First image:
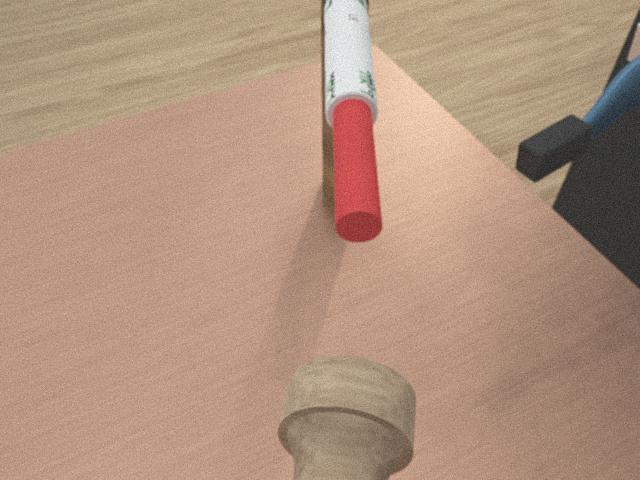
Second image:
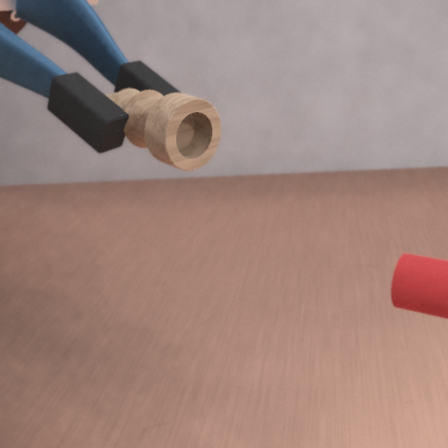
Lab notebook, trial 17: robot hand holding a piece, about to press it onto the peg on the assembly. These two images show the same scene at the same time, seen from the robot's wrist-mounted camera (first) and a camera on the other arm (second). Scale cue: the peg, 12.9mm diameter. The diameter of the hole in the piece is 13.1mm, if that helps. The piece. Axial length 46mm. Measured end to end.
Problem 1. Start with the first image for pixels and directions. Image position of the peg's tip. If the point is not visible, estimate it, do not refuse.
[359, 227]
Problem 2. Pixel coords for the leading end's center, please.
[352, 393]
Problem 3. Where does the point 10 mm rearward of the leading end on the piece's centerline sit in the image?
[343, 451]
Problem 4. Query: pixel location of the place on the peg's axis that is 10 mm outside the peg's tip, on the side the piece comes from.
[360, 256]
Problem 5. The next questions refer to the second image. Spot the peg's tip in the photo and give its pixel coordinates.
[401, 280]
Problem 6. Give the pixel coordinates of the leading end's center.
[194, 135]
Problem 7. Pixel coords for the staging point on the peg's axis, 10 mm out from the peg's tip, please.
[362, 272]
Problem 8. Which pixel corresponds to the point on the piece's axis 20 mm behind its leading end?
[150, 120]
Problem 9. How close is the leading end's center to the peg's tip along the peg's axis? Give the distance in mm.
62.1 mm
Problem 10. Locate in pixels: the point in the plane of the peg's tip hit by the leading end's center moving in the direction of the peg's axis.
[411, 152]
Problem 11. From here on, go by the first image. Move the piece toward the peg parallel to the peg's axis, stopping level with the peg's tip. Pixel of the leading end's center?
[342, 143]
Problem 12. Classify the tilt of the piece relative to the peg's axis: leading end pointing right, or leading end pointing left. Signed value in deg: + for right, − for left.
9
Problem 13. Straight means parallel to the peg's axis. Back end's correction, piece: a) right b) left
a
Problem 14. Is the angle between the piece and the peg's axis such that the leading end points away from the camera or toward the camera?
away
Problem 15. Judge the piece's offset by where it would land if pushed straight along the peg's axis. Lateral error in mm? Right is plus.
-3.1 mm
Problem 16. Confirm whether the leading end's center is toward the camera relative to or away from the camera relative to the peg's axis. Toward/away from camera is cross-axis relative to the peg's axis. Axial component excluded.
toward
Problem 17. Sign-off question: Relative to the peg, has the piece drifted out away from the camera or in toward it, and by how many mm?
In toward the camera, 29.8 mm
